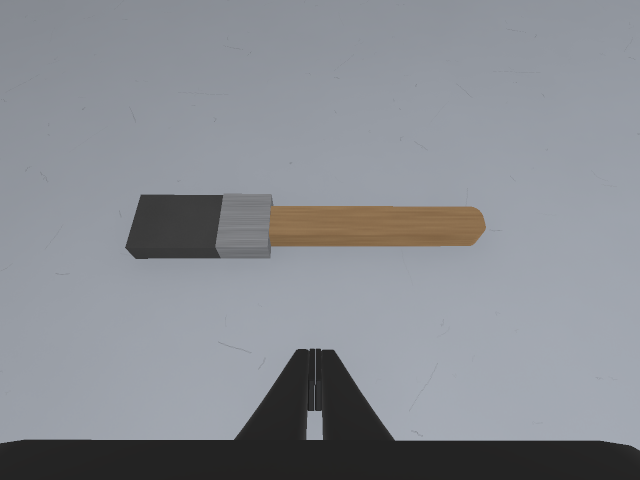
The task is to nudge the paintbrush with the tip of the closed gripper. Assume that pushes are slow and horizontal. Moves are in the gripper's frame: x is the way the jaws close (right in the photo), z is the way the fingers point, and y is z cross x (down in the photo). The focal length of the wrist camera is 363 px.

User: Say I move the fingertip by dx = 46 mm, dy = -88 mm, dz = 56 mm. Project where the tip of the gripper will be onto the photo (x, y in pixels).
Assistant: (396, 175)

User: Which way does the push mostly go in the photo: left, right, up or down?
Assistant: up

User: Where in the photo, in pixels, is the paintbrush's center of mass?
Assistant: (286, 226)

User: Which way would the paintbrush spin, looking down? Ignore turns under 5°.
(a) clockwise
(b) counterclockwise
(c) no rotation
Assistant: b

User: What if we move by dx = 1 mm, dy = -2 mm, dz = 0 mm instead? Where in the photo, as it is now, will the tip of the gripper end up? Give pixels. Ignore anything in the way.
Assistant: (318, 356)

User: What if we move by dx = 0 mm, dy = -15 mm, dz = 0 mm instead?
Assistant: (315, 327)
